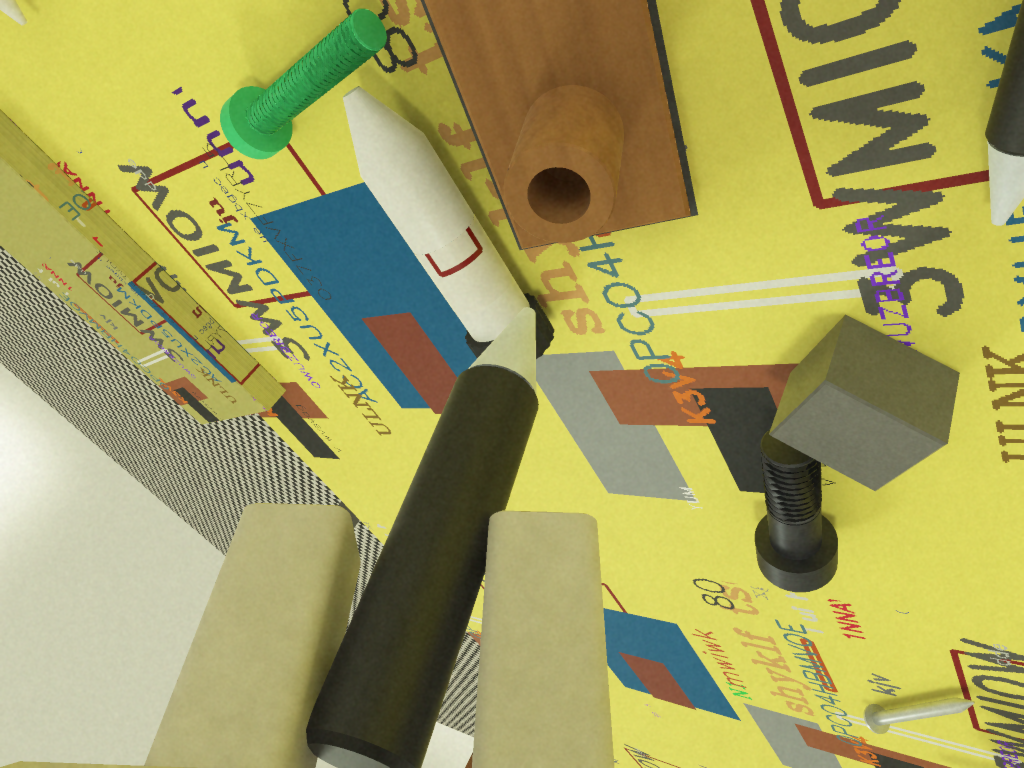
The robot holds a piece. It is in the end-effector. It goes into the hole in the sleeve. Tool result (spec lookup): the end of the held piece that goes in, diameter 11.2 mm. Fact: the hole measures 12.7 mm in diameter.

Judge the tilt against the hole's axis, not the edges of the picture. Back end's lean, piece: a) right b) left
b

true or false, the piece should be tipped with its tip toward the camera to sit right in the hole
false

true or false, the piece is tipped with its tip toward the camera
true

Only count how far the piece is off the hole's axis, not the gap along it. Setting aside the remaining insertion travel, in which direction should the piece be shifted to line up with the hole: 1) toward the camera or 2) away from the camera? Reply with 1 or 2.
2
